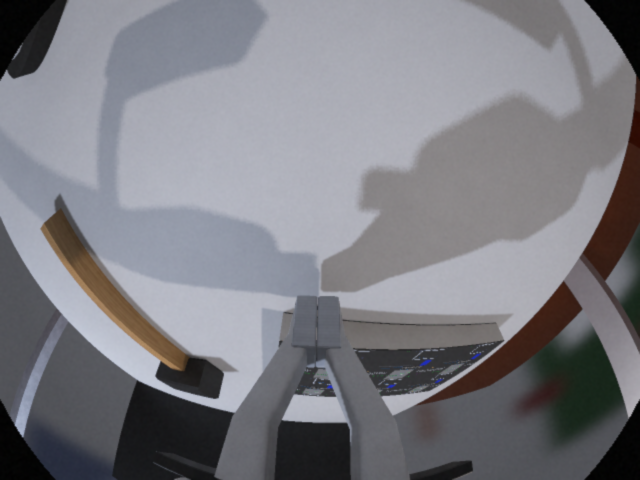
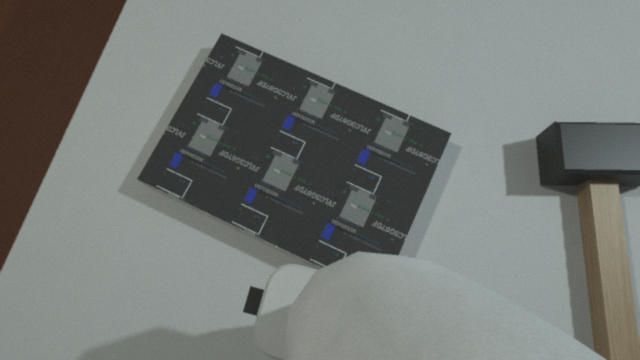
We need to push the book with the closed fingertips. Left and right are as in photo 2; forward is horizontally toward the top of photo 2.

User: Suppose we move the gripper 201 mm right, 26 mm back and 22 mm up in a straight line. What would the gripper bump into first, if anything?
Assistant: Nothing
